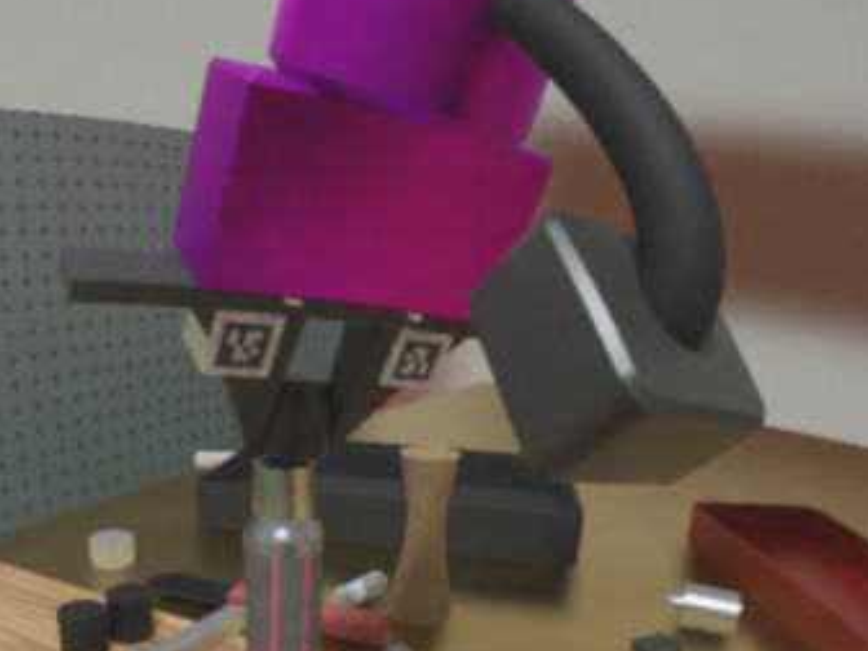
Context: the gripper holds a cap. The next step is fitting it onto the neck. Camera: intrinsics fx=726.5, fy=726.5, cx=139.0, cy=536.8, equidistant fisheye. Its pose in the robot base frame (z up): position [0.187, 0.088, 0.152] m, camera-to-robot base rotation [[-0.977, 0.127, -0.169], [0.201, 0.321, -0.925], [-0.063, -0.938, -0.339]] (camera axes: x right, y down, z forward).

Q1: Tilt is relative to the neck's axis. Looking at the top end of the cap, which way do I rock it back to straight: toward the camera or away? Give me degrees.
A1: Toward the camera, 5°
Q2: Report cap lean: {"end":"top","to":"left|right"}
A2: {"end":"top","to":"right"}
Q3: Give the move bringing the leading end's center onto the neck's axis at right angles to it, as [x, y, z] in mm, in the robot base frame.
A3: [0.2, -2.7, 0.0]
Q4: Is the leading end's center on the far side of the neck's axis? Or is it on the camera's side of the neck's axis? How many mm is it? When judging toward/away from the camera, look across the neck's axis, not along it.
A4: Can't tell exactly from this view: probably between 6.0 mm to the camera's side and 7.0 mm to the far side. A closer look or another angle would help.
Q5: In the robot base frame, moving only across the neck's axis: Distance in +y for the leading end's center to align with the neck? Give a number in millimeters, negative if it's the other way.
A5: -2.7
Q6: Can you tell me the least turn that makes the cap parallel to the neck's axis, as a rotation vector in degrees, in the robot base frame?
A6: [-2, 7, 0]
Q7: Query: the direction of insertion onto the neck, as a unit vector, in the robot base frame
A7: [0.00, 0.00, -1.00]
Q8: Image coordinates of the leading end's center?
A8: (288, 453)
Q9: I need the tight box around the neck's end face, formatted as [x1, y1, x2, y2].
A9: [254, 453, 313, 468]
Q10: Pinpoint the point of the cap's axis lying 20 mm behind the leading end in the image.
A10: (293, 381)
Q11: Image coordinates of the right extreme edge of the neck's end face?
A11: (313, 460)
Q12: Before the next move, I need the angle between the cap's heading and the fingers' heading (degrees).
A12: 28°
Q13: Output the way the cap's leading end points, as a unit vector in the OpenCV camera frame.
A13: [-0.04, 0.96, 0.28]
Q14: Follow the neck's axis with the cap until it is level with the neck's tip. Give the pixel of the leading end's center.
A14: (288, 462)
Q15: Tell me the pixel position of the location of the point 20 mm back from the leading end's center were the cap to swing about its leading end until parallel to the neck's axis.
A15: (287, 381)
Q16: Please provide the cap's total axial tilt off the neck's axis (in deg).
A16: 7°
